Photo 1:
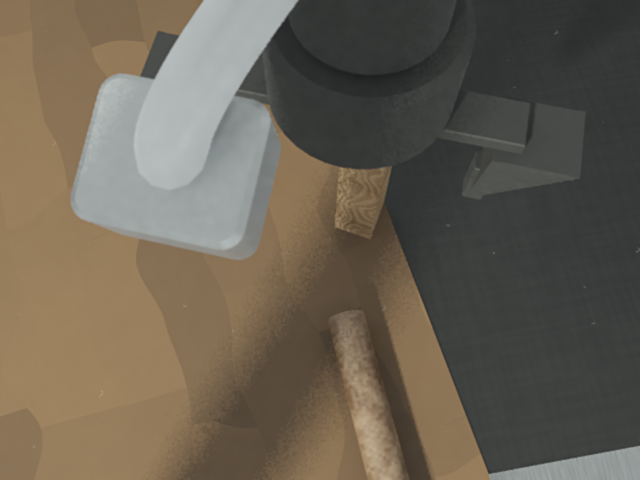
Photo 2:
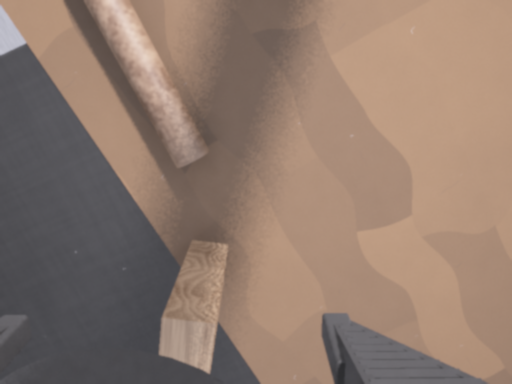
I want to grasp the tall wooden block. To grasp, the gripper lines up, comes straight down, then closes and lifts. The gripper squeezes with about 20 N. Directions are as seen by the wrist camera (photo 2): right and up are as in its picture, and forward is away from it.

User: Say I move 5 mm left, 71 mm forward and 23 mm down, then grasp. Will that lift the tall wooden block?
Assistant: Yes

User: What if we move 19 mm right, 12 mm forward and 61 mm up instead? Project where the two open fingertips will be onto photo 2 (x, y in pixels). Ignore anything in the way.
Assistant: [101, 150] and [367, 149]

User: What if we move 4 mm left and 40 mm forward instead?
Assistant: [72, 296] and [297, 294]
